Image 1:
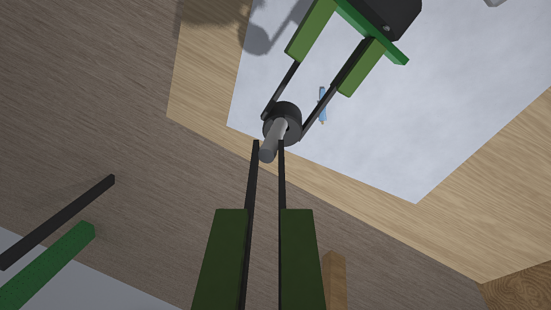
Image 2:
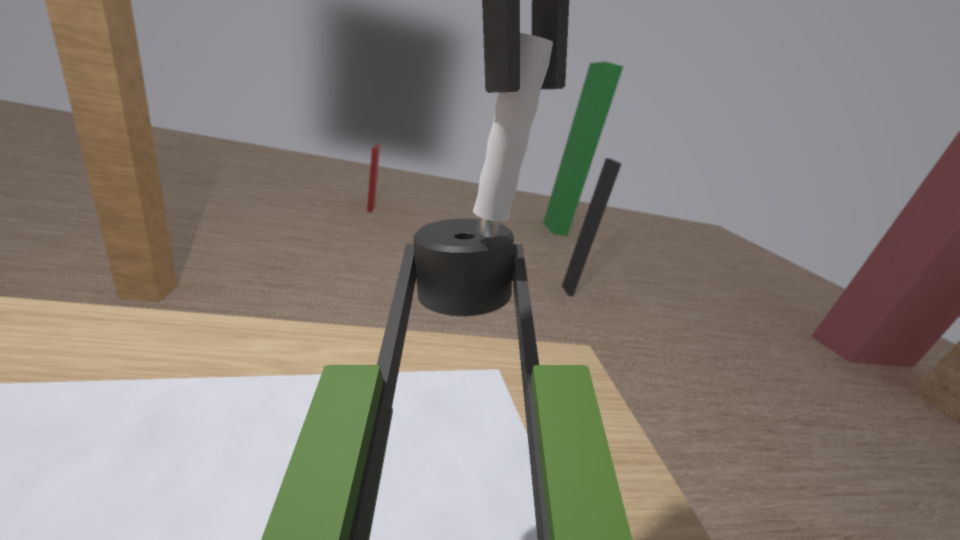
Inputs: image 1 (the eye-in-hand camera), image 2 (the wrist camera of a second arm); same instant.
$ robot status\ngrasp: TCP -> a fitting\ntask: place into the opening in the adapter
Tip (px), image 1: (281, 121)
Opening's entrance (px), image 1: (285, 128)
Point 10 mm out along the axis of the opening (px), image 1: (284, 135)
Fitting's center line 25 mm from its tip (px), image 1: (275, 134)
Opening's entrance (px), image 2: (464, 236)
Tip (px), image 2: (486, 233)
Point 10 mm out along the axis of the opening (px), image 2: (464, 207)
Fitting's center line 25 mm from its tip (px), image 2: (504, 156)
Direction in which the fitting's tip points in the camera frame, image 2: [-0.21, 0.87, 0.45]
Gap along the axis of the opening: 3.0 mm
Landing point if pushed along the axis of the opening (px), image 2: (486, 241)
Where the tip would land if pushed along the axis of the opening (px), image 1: (282, 119)

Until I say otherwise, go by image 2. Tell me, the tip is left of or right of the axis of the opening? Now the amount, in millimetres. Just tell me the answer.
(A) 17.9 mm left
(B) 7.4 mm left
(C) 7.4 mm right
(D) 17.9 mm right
C

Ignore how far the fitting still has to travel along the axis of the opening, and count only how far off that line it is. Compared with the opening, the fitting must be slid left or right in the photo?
Left

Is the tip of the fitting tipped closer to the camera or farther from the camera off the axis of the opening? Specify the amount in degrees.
4 degrees farther

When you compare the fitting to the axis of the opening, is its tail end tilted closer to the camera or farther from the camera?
Closer

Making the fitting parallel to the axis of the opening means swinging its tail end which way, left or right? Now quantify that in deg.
12 degrees left

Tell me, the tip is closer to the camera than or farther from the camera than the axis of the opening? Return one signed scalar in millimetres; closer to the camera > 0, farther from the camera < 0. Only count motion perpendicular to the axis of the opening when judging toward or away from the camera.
6.1

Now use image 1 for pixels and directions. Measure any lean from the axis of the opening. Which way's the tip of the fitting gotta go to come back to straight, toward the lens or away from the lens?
Toward

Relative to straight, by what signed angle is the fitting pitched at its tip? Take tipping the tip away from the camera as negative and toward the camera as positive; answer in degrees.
-10°
